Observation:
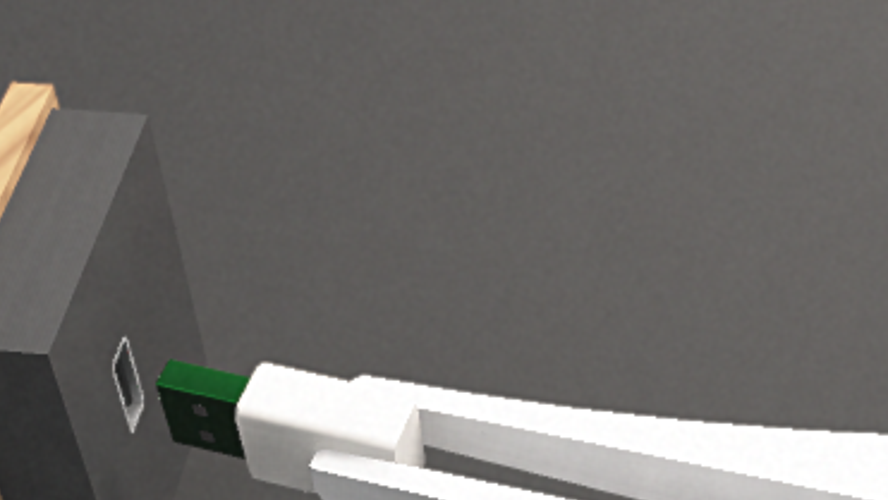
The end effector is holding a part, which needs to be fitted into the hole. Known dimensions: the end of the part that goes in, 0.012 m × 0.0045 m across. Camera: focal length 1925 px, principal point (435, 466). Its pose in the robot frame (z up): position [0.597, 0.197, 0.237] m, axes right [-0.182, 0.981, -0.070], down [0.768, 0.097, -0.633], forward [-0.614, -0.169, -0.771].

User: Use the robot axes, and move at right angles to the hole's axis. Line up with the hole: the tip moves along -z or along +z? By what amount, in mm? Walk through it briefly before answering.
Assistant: Move down in the image ≈ -1.5 mm, along [0.77, 0.00, -0.64]
Move farther from the camera ≈ 10.1 mm, along [-0.64, 0.00, -0.77]
z: -1.5 × -0.64 + 10.1 × -0.77 = -6.8 mm
Answer: 6.8 mm -z

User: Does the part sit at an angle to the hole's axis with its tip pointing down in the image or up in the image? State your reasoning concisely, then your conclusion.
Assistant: Tip at (170, 400)
30 mm back along its center line: (387, 451)
If it were straight, that would be at (398, 422)
The difference has a component of 29.7 px down in the image
At about 7.99 px/mm, that's 29.7 / 7.99 = 3.7 mm
Its tail end leans asin(3.7 / 30) = 7° that way, so its tip points up in the image
Answer: Up

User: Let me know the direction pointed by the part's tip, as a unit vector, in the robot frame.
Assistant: [-0.16, -0.99, 0.00]

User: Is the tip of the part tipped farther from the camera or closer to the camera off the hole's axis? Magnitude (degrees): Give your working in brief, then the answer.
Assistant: If it were straight, the part would be seen about 72° from end-on
It's seen about 66° from end-on
Its tail end leans 72 - 66 = 6° closer to the camera, so its tip points farther from the camera
Answer: 6° farther

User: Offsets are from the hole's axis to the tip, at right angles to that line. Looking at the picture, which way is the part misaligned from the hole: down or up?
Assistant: Down

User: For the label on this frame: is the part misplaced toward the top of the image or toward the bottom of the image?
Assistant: Bottom

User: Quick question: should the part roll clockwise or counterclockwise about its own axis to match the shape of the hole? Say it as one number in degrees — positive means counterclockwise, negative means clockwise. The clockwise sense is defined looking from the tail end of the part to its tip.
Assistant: -2

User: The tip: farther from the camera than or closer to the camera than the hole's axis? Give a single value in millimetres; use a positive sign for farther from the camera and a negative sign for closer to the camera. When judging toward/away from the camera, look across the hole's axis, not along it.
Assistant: -10.1

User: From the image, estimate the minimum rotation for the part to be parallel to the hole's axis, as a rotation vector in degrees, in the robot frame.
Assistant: [0, 0, 9]
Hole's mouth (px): (128, 385)
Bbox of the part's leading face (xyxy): [153, 357, 186, 442]
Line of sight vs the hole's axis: 71°
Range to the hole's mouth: 26.3 cm
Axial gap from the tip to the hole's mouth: 9.3 mm
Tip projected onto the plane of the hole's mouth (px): (101, 394)
